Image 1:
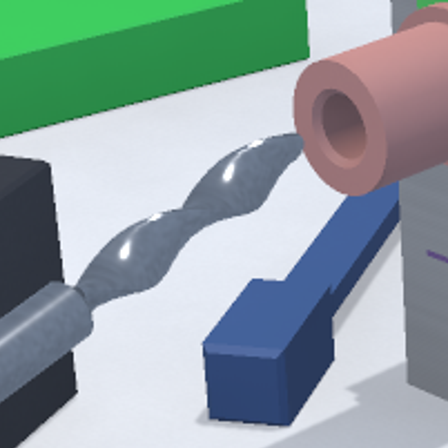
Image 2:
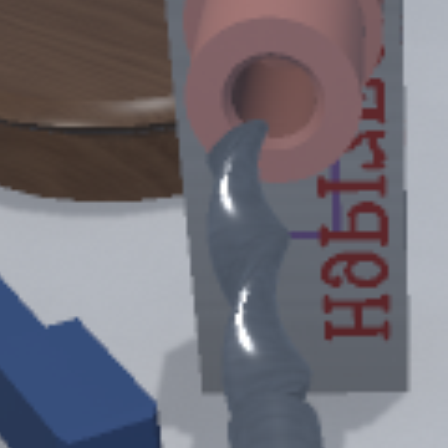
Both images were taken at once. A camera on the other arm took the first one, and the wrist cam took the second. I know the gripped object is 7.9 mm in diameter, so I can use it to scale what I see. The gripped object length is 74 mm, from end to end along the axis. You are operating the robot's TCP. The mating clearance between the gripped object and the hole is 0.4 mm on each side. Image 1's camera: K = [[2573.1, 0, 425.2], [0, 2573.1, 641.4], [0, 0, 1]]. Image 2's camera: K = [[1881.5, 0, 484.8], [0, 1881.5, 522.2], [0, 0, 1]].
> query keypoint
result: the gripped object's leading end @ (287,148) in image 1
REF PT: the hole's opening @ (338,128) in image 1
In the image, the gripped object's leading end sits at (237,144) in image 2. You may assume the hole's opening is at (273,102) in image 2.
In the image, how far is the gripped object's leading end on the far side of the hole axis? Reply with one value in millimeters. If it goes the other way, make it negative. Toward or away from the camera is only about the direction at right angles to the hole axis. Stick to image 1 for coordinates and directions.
3.9

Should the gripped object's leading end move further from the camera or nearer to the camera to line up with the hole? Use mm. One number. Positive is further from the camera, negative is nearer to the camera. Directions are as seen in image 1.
-3.9

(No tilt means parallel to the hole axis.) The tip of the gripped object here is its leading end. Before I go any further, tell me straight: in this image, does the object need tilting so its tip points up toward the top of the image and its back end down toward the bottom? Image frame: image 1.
No

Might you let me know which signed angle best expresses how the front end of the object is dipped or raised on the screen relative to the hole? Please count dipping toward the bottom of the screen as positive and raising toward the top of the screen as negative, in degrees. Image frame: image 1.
-12.3°

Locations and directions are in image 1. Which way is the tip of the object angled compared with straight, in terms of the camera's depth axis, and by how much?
Away from the camera, 2.5°
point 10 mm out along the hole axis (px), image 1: (281,150)
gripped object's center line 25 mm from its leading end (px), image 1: (160,242)
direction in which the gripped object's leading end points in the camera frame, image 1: [0.60, -0.57, 0.55]
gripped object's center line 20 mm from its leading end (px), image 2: (253,269)
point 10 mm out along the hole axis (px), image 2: (267,144)
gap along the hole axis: 6.0 mm
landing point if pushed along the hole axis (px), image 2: (241,119)
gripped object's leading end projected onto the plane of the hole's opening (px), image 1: (322,136)

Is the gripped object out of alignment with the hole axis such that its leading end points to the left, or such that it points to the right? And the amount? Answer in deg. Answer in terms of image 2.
9.5° left
